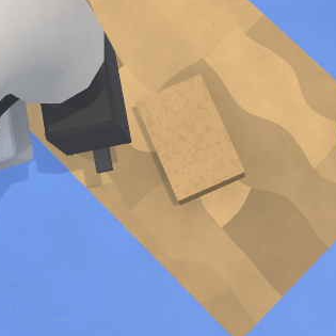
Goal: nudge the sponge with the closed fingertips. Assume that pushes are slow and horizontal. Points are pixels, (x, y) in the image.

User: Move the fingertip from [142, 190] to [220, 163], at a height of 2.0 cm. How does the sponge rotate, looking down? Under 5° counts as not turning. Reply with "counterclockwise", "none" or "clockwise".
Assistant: counterclockwise
